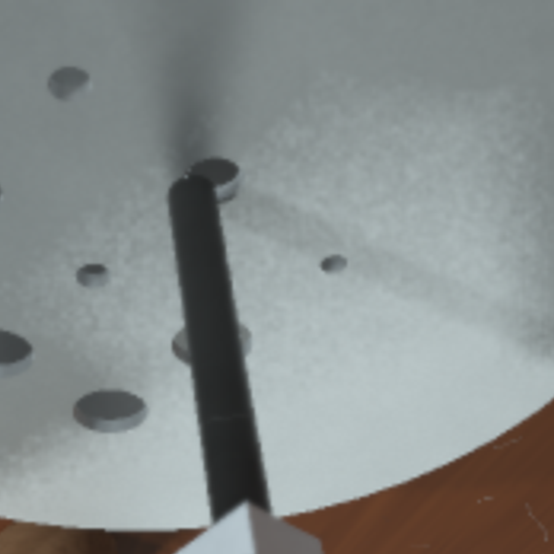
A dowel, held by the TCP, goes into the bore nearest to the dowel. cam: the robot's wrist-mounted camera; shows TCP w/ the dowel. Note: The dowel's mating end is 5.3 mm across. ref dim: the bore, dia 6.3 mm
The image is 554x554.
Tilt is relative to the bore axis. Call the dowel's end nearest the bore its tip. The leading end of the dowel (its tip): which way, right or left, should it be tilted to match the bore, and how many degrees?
Right, 4°
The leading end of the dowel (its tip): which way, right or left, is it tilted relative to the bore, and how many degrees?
Left, 4°
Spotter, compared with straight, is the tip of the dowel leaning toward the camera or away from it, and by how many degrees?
Away from the camera, 8°
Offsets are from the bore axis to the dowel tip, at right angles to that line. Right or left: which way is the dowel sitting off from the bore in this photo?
left
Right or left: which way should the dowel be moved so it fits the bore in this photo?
right
